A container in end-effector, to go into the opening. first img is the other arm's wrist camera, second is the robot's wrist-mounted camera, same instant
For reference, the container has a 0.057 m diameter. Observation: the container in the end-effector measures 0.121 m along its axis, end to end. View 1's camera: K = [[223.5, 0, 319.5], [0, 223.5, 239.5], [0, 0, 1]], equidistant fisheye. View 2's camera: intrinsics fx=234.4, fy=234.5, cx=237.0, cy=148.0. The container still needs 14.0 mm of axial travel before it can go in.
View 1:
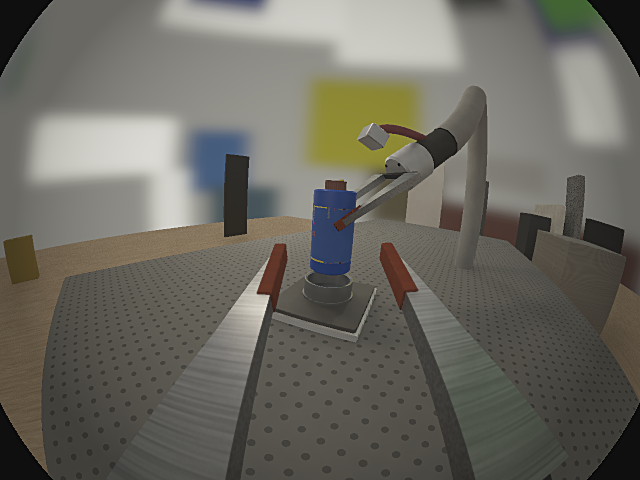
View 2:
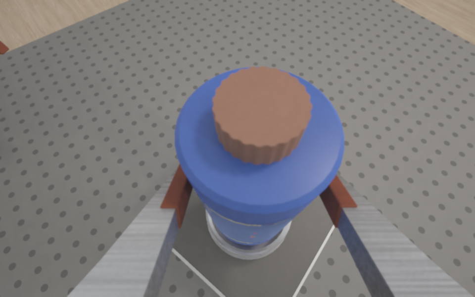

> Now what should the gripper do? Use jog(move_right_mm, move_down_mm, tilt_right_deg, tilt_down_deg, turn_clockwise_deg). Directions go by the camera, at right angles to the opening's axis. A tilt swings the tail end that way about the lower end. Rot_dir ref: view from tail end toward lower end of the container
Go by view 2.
jog(0.4, -0.4, 0, 0, 0)
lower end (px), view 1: [330, 268]
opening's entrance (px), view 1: [328, 277]
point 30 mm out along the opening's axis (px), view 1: [330, 257]
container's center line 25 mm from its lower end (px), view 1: [331, 251]
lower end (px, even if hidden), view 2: [248, 204]
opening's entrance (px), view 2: [248, 208]
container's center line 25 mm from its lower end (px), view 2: [250, 195]
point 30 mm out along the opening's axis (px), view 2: [250, 198]
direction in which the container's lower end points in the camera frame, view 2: [0.01, 0.45, 0.89]
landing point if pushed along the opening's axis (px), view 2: [248, 208]
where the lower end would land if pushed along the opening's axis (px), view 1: [329, 277]
